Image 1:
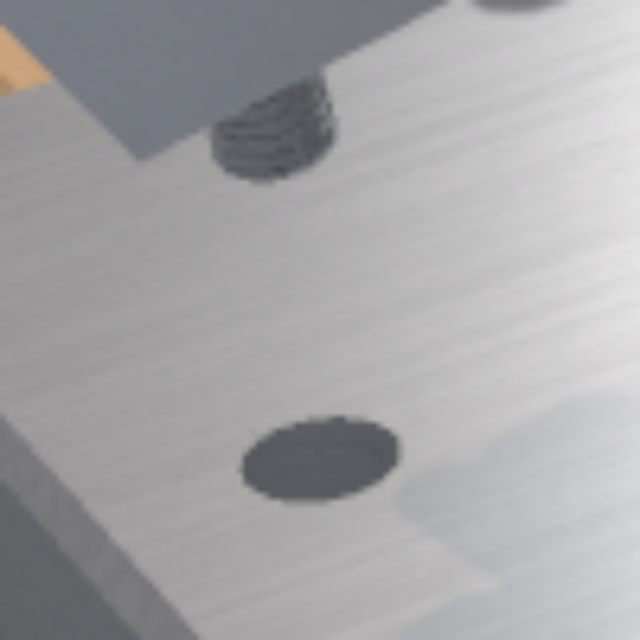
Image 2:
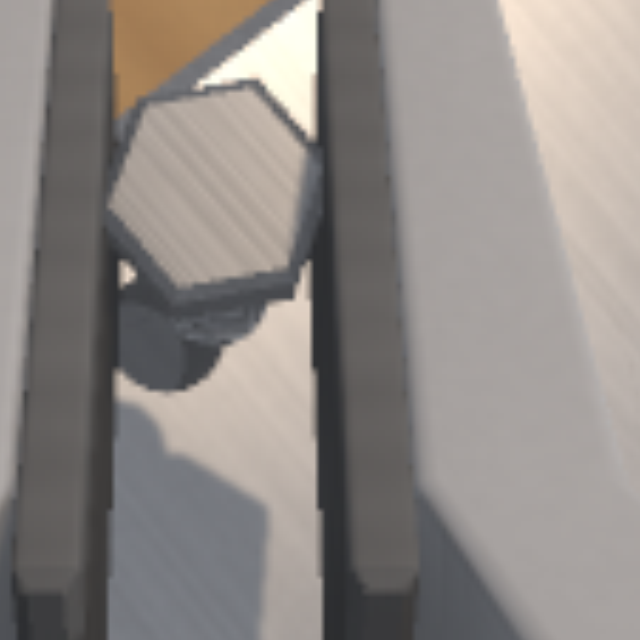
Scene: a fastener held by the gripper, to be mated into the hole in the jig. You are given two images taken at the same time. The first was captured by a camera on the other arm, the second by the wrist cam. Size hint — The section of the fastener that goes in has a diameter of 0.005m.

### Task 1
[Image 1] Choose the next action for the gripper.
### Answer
Swing the fastener's tail end 5° right and 9° away from the camera, pivoting on its tip. Then slide it straight in.
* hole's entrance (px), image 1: [320, 459]
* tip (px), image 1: [276, 144]
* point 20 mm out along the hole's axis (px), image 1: [250, 6]
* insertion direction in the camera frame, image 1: [0.16, 0.84, 0.51]
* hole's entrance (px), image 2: [166, 330]
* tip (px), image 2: [215, 295]
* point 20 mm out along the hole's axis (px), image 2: [239, 272]
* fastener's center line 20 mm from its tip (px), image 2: [215, 201]
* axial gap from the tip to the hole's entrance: 14 mm
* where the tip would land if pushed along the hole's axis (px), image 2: [166, 333]
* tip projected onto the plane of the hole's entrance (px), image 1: [324, 459]
